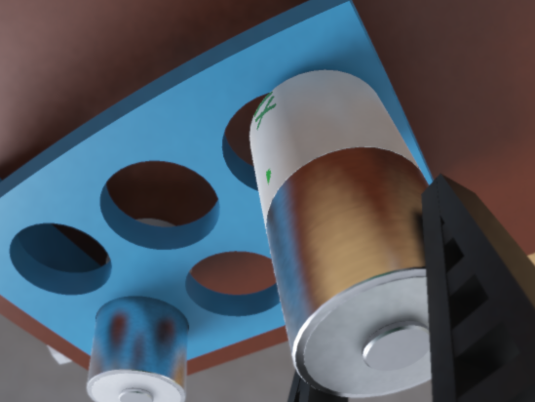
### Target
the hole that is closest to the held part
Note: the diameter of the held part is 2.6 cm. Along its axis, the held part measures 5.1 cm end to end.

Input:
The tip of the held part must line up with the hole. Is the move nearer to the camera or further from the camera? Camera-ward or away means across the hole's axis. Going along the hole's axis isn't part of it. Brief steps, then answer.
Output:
Tip at (318, 131), hole at (289, 146)
Gap along the axis ≈ 1.7 mm
Pushed straight in, it lands at (317, 125)
Its miss has a component of 17.5 px nearer to the camera
Scale that way ≈ 4.1 px/mm
Offset = 17.5 / 4.1 = 4.3 mm
=> Further
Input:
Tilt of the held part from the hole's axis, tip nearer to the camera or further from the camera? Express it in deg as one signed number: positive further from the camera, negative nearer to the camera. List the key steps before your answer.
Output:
Tip at (318, 131)
50 mm back along its center line: (396, 342)
If it were straight, that would be at (352, 366)
The difference has a component of 14.5 px nearer to the camera
At about 3.94 px/mm, that's 14.5 / 3.94 = 3.7 mm
Its back end leans asin(3.7 / 50) = 4° that way, so its tip points further from the camera
=> 4
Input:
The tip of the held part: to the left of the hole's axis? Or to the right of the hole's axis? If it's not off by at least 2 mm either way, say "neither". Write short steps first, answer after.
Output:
Tip at (318, 131), hole at (289, 146)
Gap along the axis ≈ 1.7 mm
Pushed straight in, it lands at (317, 125)
Its miss has a component of 30.0 px to the right
Scale that way ≈ 5.19 px/mm
Offset = 30.0 / 5.19 = 5.8 mm
=> Right
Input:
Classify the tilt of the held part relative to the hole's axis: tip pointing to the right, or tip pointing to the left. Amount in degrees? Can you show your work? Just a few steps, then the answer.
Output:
Tip at (318, 131)
50 mm back along its center line: (396, 342)
If it were straight, that would be at (352, 366)
The difference has a component of 44.6 px to the right
At about 7.83 px/mm, that's 44.6 / 7.83 = 5.7 mm
Its back end leans asin(5.7 / 50) = 7° that way, so its tip points to the left
=> Left, 7°
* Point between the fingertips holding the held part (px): (381, 267)
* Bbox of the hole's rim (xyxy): [222, 89, 356, 195]
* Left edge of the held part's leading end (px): (250, 143)
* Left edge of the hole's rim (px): (223, 154)
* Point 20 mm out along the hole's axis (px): (295, 218)
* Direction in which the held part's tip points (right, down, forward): [-0.27, -0.72, 0.64]
